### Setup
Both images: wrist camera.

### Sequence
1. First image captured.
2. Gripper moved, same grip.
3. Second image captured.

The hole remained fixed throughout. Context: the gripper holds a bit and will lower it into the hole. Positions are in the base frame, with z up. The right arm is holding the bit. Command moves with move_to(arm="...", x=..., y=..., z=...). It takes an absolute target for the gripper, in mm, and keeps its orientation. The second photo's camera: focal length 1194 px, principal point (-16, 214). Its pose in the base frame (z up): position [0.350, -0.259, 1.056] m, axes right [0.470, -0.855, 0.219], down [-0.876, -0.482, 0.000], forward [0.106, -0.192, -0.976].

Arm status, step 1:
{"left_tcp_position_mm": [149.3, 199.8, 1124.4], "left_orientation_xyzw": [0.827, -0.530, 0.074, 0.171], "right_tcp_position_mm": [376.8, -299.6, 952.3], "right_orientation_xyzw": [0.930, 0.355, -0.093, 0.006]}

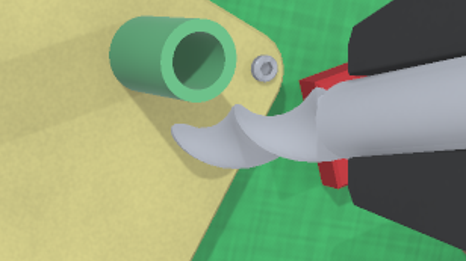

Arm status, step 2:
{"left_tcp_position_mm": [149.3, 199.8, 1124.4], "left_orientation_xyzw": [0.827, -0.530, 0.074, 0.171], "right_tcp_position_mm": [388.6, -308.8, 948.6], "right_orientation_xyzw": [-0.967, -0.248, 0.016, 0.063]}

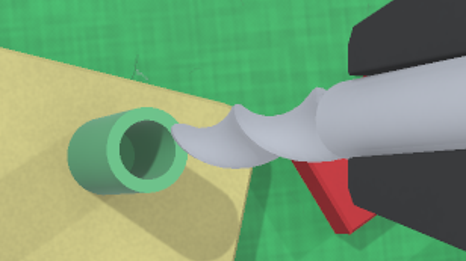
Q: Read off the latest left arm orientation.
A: [0.827, -0.530, 0.074, 0.171]
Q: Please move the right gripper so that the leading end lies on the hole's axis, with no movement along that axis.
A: move_to(arm="right", x=388.6, y=-308.8, z=948.6)
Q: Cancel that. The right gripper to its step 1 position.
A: move_to(arm="right", x=376.8, y=-299.6, z=952.3)
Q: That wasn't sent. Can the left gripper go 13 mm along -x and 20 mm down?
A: move_to(arm="left", x=136.3, y=199.8, z=1104.4)
